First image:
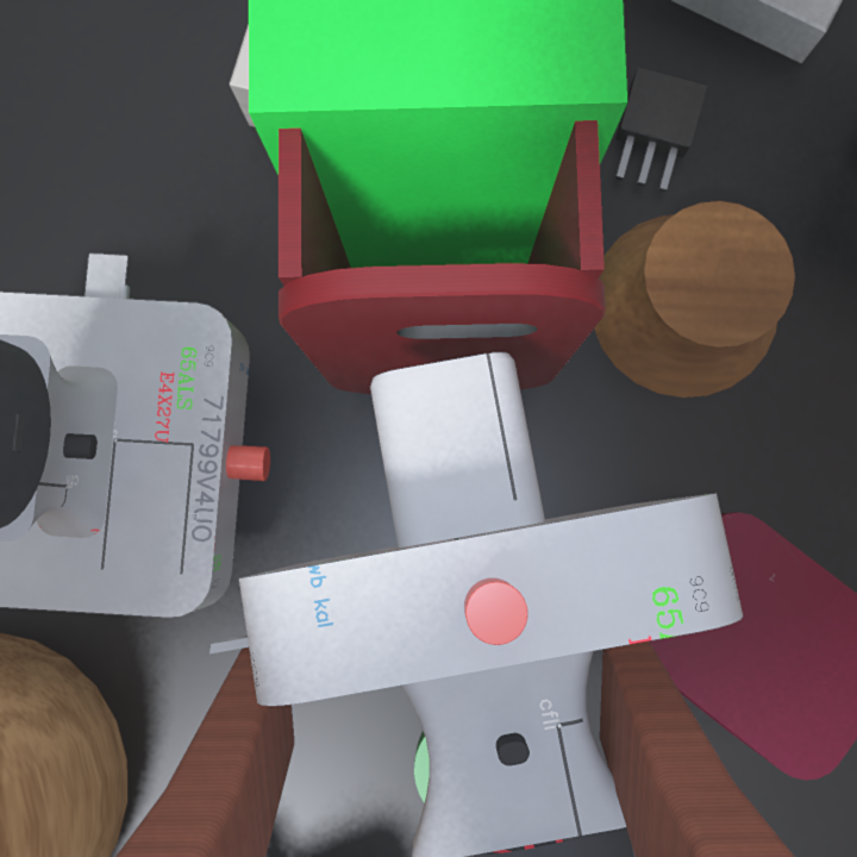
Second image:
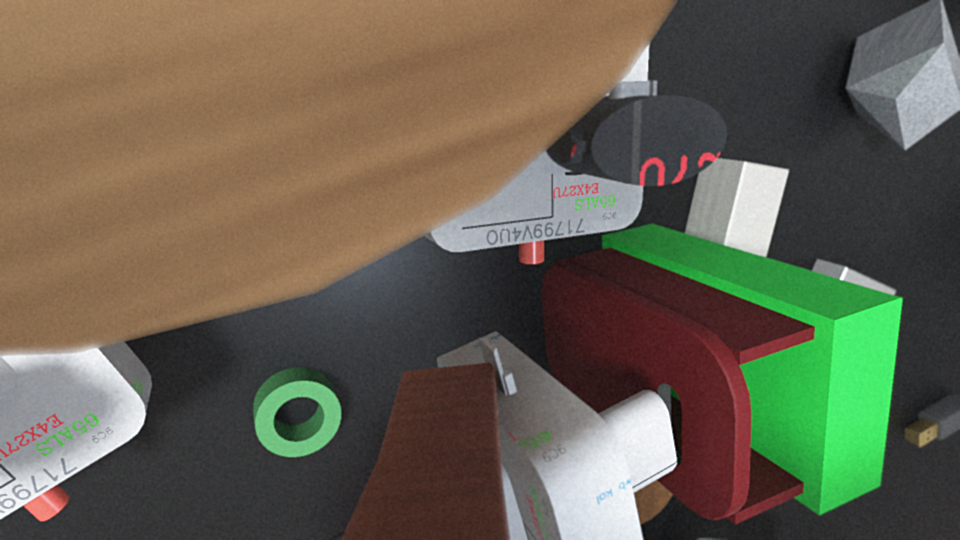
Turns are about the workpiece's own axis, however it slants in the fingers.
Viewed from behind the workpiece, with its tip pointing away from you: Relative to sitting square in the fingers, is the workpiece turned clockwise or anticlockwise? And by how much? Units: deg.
0°

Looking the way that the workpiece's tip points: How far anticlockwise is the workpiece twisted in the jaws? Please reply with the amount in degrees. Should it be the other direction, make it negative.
0

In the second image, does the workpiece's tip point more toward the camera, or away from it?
Away
